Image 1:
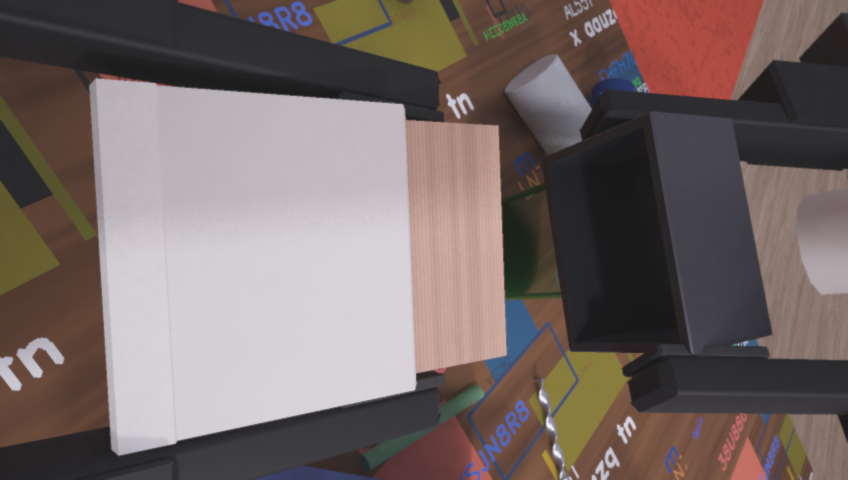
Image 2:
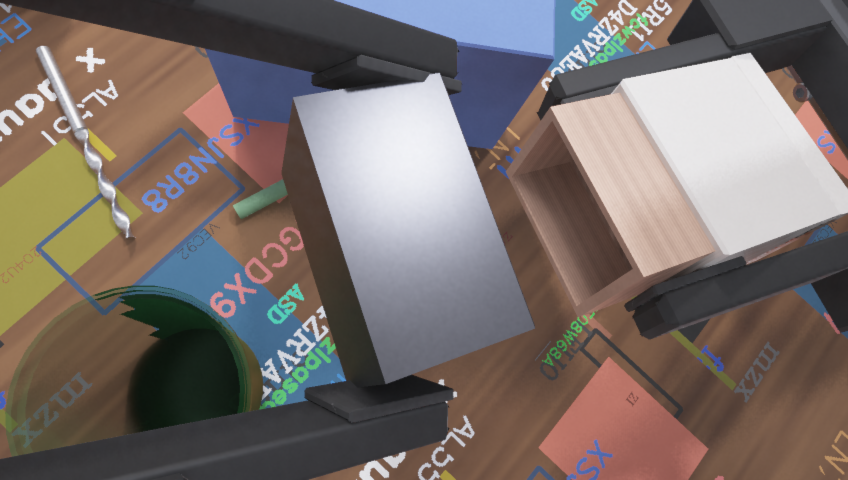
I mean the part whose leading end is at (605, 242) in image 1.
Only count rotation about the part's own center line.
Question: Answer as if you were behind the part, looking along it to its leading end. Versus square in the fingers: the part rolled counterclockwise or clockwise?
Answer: counterclockwise
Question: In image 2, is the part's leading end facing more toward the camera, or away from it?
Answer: away
